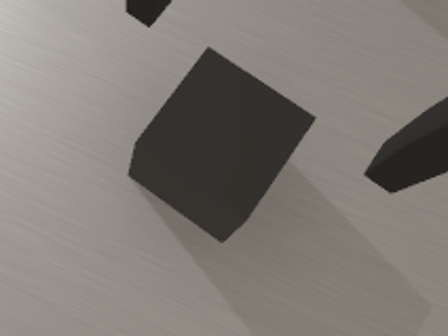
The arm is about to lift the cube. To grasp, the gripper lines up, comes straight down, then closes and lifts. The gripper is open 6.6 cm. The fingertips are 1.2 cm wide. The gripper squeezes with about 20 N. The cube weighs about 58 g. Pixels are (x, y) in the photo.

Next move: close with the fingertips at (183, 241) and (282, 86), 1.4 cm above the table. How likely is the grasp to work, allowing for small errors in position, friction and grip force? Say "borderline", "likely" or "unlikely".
likely
